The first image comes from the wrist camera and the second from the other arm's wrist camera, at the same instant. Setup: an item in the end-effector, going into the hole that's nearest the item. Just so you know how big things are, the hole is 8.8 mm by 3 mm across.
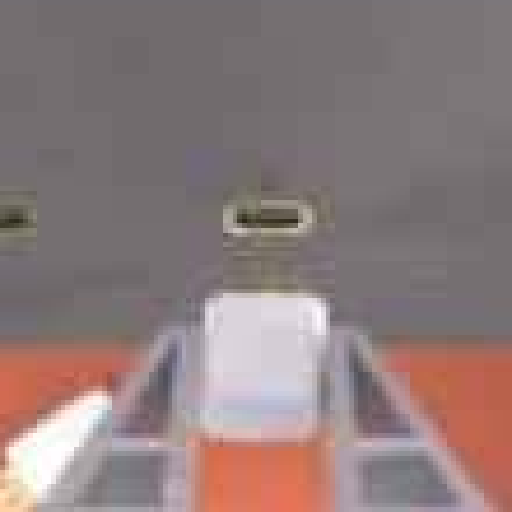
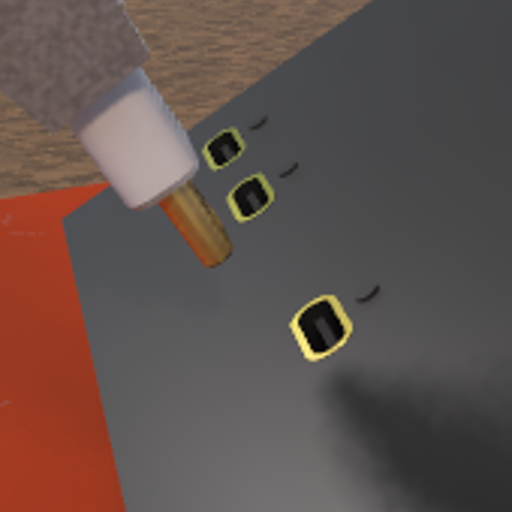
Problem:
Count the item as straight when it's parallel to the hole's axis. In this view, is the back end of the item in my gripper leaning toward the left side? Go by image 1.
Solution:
Yes
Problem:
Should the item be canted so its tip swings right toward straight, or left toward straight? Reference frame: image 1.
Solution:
Left
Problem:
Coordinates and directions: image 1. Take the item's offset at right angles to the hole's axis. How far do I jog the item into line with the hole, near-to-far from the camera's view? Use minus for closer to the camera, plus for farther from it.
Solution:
-3 mm
